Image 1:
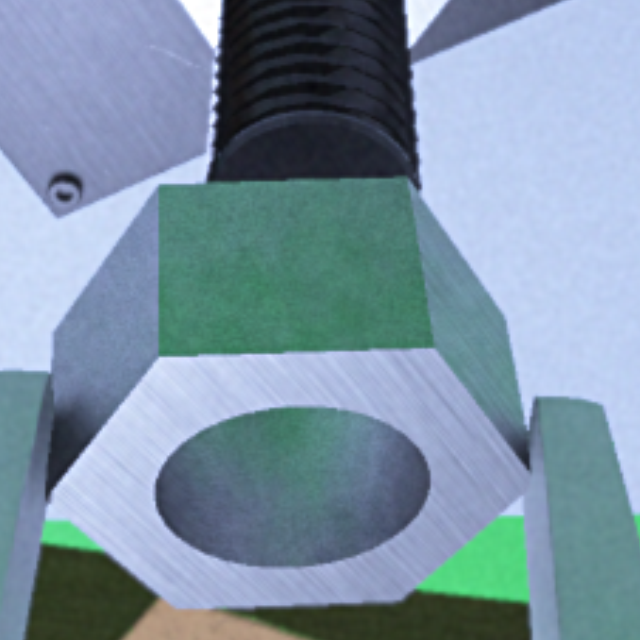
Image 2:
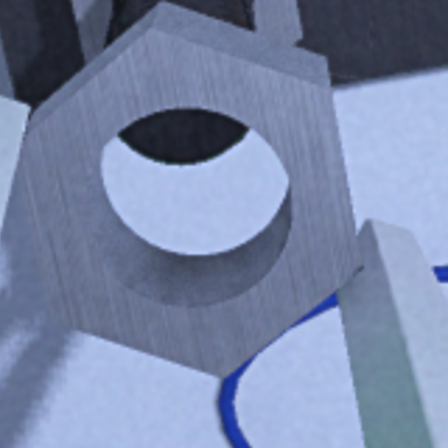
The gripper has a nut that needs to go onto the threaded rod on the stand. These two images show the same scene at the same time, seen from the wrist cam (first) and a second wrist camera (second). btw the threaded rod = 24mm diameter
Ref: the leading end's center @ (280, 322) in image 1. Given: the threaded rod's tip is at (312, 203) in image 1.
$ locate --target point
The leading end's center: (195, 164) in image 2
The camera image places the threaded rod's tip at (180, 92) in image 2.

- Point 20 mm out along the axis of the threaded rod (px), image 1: (311, 332)
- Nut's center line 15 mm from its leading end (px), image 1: (289, 444)
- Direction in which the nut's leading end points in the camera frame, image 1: [-0.03, -0.76, 0.65]
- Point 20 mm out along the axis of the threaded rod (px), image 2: (178, 140)
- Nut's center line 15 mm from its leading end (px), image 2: (190, 196)
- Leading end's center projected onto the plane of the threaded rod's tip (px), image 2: (195, 112)
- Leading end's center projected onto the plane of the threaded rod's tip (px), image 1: (284, 187)

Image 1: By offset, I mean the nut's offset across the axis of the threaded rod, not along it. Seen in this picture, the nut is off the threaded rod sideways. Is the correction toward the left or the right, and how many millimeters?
Toward the right, 3.1 mm

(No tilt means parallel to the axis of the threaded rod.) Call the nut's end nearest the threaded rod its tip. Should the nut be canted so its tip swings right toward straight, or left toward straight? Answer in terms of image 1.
Right

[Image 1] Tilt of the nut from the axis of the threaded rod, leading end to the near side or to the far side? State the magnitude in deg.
Near side, 4.9°

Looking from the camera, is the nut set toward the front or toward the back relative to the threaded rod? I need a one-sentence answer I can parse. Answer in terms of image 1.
It is set toward the front.
